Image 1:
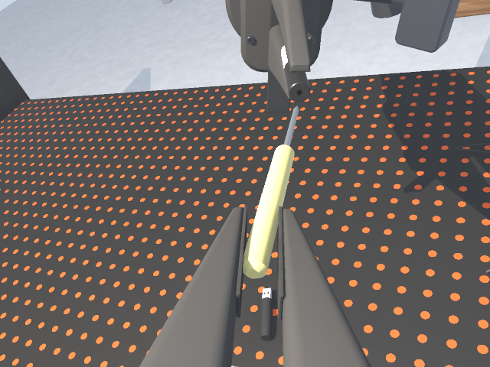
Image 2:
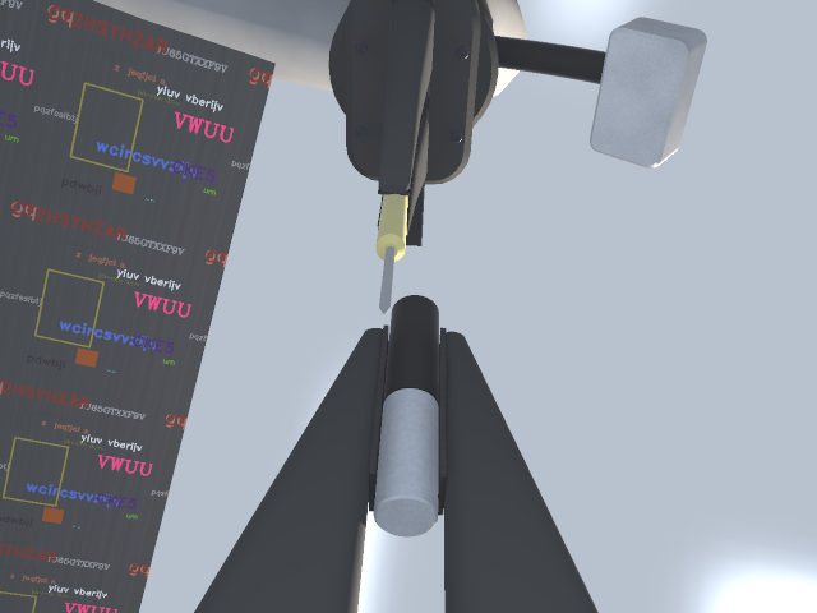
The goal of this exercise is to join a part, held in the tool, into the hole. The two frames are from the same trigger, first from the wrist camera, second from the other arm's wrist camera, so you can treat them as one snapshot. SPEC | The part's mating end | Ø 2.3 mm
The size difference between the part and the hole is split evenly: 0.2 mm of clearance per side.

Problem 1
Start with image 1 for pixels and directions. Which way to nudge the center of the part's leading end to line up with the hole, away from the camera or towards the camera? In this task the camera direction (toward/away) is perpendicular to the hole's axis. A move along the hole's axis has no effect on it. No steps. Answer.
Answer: Towards
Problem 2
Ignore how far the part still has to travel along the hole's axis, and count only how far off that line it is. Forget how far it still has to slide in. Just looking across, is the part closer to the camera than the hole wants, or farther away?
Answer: farther away
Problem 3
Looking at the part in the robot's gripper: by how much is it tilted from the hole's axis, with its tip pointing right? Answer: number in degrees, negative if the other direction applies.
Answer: +12.1
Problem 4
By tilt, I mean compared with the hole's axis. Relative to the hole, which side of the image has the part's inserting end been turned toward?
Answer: Right
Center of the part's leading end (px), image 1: (297, 106)
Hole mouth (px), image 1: (299, 92)
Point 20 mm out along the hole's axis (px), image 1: (304, 115)
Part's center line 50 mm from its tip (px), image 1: (279, 172)
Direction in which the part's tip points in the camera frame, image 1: [0.21, -0.59, 0.78]
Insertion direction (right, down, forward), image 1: [0.00, -0.59, 0.81]
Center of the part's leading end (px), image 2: (384, 313)
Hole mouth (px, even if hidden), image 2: (415, 313)
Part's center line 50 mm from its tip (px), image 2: (392, 231)
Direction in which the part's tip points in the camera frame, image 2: [-0.01, 0.41, -0.91]
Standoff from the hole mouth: 0.2 mm
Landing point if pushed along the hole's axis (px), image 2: (384, 314)
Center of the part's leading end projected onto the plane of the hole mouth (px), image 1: (297, 106)
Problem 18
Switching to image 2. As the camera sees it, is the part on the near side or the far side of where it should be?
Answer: the far side
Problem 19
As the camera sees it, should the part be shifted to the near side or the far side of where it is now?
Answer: the near side
